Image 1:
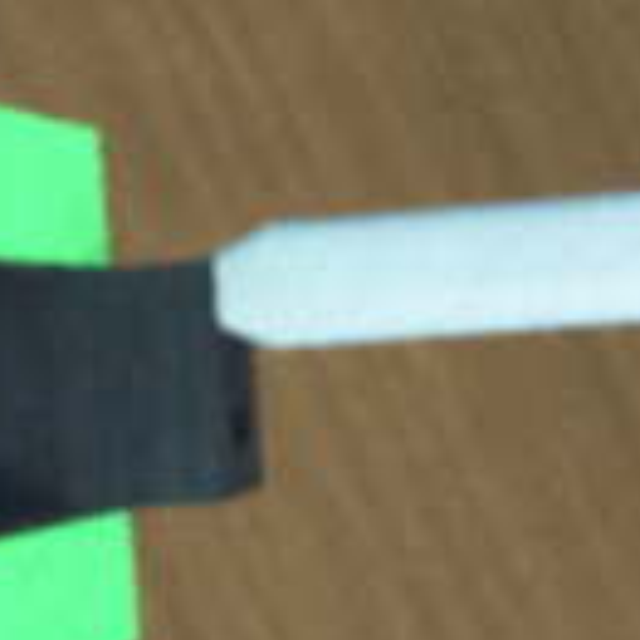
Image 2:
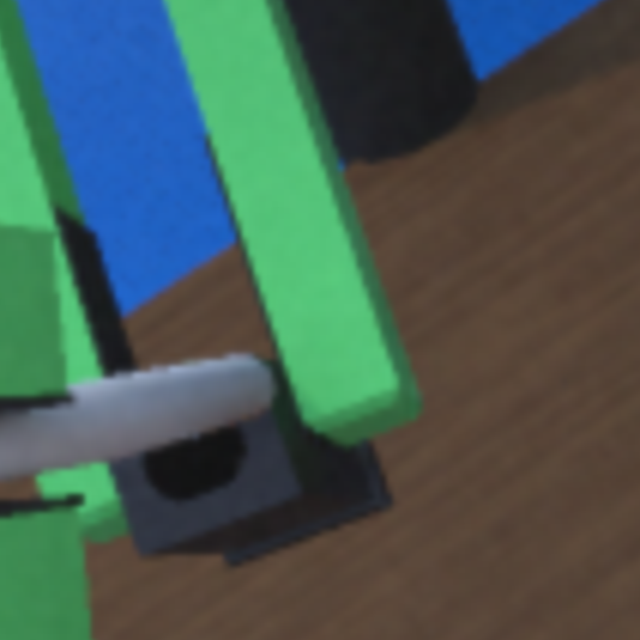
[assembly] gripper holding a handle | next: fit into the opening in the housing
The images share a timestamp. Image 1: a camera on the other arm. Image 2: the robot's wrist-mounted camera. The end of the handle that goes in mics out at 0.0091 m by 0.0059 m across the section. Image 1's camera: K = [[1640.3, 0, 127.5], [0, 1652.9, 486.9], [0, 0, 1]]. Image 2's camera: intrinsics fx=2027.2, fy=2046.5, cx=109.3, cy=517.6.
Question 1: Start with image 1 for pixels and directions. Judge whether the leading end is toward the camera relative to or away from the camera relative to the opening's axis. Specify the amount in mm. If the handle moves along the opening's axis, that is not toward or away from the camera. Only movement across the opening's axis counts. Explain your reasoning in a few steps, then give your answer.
Image 1: leading end at (219, 290), opening at (235, 379)
Image 2: leading end at (237, 386), opening at (194, 456)
Let g be the gap along the axis, d the offset away from image 1's camera, and s the offset downward in image 1
s ≈ -6.7 mm
In image 1 it looks -0.7 mm out along the axis: 0.97 g + 0.23 d + 0.01 s = -0.7
In image 2 it looks -7.2 mm across the axis (down is positive): 0.88 d + 0.48 s = -7.2
Solving: g = 0.4 mm, d = -4.5 mm
Final answer: 4.5 mm toward

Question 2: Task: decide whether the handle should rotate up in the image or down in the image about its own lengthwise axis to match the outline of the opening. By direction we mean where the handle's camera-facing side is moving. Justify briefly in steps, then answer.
Across its leading end, its midline runs from (218, 255) to (220, 325)
Matched to the opening, that would run from (217, 252) to (222, 327)
So it's rolled about 16° up in the image
Final answer: down

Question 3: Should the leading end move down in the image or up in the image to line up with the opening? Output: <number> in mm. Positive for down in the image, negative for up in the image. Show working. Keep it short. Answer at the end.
Leading end at (219, 290), opening at (235, 379)
Gap along the axis ≈ 0.4 mm
Pushed straight in, it lands at (214, 290)
Its miss has a component of 90.3 px up in the image
Scale that way ≈ 13.39 px/mm
Offset = 90.3 / 13.39 = 6.7 mm
Final answer: 6.7

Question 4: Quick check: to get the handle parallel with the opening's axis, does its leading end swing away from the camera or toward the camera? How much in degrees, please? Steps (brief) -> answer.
If it were straight, the handle would be seen about 76° from end-on
It's seen about 83° from end-on
Its rear end leans 83 - 76 = 7° away from the camera, so its leading end points toward the camera
Final answer: 7° away
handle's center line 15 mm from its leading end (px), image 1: (425, 273)
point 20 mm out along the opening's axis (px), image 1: (500, 357)
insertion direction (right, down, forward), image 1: [-0.95, 0.06, 0.30]
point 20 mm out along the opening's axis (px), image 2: (131, 449)
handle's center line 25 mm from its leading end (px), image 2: (171, 402)
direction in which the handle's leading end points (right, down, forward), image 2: [0.29, -0.12, 0.95]
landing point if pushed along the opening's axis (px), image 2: (238, 386)

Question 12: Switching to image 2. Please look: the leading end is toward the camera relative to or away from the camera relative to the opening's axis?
toward

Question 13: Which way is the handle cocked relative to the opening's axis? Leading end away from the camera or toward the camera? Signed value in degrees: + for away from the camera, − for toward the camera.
3
